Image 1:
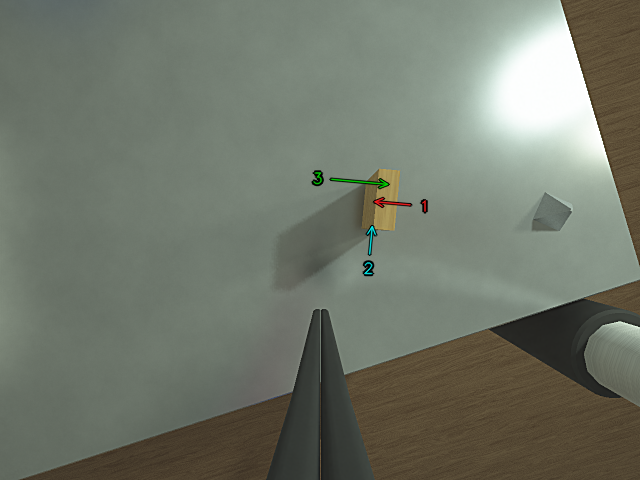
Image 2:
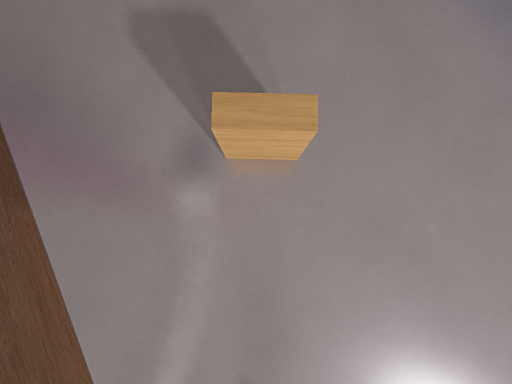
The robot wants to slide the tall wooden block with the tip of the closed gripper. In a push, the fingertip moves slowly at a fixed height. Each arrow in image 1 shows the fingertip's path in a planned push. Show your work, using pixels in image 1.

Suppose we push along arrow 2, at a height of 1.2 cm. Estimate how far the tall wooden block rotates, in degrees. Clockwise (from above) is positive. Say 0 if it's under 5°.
Center of mass: (378, 203)
Path: (369, 254) to (372, 226)
The line of the push goes through the center of mass.
That leaves almost no lever to turn it.
Answer: 0
